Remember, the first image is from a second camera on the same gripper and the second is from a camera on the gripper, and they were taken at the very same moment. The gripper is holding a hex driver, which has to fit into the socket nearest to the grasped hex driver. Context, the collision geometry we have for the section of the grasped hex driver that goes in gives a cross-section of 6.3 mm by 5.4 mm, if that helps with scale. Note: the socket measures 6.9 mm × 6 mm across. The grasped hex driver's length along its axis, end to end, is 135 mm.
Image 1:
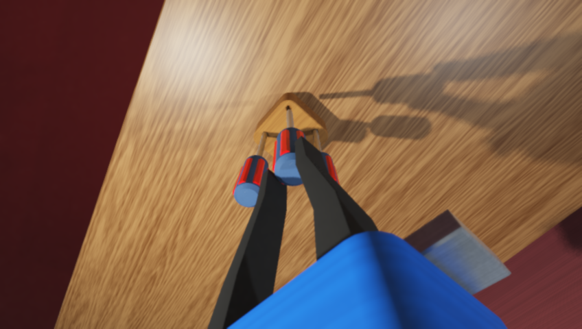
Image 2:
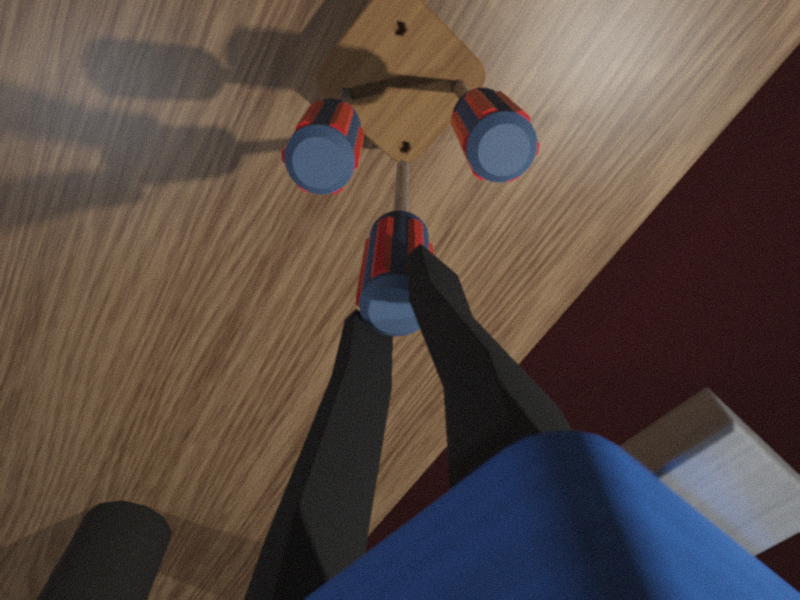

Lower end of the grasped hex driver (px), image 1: (289, 112)
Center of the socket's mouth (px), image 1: (288, 108)
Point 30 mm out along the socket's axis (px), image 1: (288, 117)
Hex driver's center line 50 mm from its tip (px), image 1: (290, 127)
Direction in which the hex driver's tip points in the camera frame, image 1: [-0.02, -0.43, 0.90]
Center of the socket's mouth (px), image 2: (404, 147)
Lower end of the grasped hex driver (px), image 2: (402, 165)
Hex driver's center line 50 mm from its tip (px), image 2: (401, 202)
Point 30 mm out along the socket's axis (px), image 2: (406, 162)
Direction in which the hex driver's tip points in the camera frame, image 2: [0.02, -0.53, 0.85]
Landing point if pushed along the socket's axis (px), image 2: (401, 153)
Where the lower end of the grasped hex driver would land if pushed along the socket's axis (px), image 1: (290, 105)
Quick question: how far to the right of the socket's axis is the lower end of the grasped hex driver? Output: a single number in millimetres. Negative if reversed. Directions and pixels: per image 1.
1.1
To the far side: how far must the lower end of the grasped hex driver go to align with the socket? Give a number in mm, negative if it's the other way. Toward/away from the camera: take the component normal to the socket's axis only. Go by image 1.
3.2
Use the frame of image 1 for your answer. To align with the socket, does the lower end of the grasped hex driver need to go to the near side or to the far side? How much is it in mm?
Far side, 3.2 mm
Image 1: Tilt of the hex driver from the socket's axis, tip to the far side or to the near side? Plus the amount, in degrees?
Far side, 3°
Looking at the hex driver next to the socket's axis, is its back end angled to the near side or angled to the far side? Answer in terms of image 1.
Near side
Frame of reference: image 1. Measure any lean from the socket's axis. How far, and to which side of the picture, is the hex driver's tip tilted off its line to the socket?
2° to the left
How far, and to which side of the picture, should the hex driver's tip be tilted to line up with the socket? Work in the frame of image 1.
2° to the right
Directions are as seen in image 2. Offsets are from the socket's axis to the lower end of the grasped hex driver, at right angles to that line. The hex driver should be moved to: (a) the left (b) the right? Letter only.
b
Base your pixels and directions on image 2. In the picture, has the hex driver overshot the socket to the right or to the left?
It has overshot to the left.
